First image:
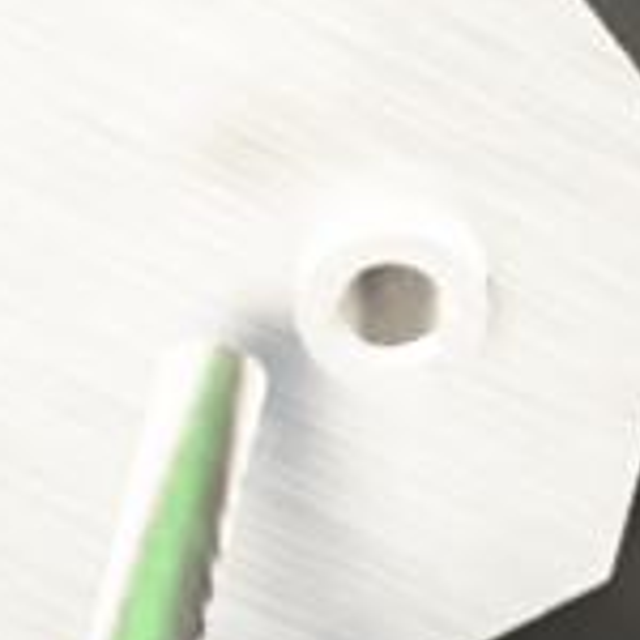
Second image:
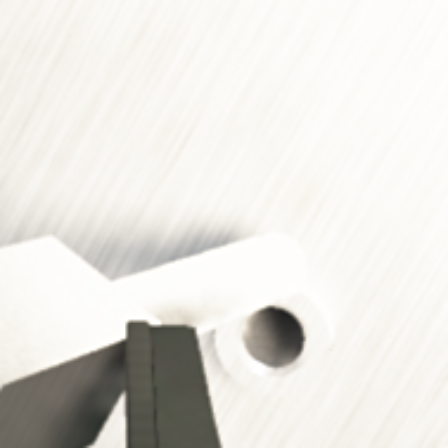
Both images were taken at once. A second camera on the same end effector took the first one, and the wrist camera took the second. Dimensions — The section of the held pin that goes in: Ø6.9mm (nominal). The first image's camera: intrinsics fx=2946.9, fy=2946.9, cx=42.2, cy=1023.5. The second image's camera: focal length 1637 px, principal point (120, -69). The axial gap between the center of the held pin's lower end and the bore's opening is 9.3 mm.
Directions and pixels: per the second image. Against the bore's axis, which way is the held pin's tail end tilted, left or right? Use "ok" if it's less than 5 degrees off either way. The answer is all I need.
left

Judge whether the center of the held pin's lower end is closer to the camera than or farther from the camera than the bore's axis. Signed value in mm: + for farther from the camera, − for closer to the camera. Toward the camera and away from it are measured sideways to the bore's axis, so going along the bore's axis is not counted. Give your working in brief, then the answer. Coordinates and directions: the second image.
The second image: tip at (276, 265), bore at (272, 339)
The first image: tip at (213, 374), bore at (391, 313)
Let g be the gap along the axis, d the offset away from the second image's camera, and s the offset to the right in the second image
s ≈ -2.5 mm
In the second image it looks -7.2 mm out along the axis: 0.35 g + 0.94 d + 0.02 s = -7.2
In the first image it looks 4.4 mm out along the axis: 0.59 g + 0.27 d - 0.76 s = 4.4
Solving: g = 9.3 mm, d = -11.1 mm
Answer: -11.1

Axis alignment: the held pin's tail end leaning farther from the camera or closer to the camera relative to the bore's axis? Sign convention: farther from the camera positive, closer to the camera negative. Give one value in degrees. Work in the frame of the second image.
-1
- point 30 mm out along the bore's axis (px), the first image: (370, 610)
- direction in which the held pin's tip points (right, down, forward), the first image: [0.23, -0.90, 0.38]
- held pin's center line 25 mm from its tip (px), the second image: (169, 304)
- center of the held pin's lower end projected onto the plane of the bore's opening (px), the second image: (286, 240)
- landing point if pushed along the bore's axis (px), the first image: (225, 289)
